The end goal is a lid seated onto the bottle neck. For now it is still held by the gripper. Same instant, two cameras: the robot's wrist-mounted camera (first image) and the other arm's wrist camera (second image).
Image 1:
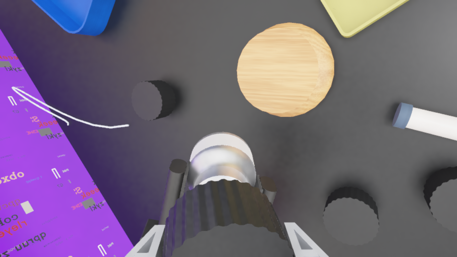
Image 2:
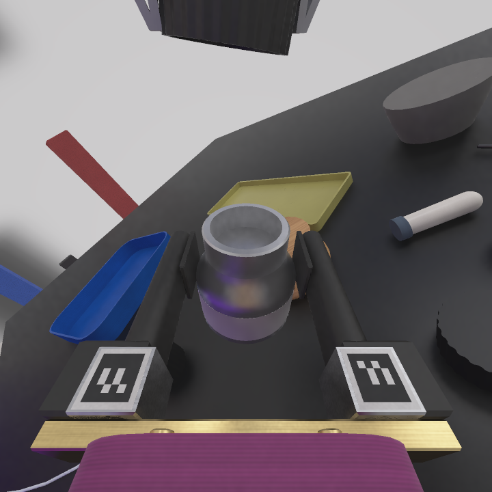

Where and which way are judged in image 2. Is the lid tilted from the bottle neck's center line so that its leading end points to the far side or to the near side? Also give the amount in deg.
1 degree to the near side

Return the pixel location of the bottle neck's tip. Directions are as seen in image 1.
[221, 201]

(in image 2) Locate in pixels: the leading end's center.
[227, 45]

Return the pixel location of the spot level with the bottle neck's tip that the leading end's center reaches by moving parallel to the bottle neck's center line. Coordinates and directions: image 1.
[221, 159]

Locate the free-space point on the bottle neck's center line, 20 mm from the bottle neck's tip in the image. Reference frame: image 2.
[245, 184]

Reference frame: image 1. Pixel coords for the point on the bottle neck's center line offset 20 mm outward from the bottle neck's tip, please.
[221, 221]

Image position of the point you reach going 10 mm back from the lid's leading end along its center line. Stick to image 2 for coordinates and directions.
[229, 8]

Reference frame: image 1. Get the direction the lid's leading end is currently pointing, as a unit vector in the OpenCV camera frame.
[-0.14, -0.37, 0.92]

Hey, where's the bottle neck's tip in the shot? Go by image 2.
[245, 225]

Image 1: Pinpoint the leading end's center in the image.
[221, 226]

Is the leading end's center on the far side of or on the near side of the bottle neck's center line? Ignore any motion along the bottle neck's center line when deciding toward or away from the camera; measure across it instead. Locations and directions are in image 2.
far side

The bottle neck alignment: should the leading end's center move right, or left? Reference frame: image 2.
right

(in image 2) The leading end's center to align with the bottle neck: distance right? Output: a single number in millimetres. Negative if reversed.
6.0

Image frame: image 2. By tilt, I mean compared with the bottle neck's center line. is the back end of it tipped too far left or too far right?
right

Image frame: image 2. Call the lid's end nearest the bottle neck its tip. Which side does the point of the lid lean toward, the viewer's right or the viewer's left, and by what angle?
The viewer's left, 7°

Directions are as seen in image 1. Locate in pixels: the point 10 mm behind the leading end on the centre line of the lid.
[224, 243]

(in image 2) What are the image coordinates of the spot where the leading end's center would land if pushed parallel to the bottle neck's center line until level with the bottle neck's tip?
[233, 191]

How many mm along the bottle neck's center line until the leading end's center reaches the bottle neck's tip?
61.6 mm
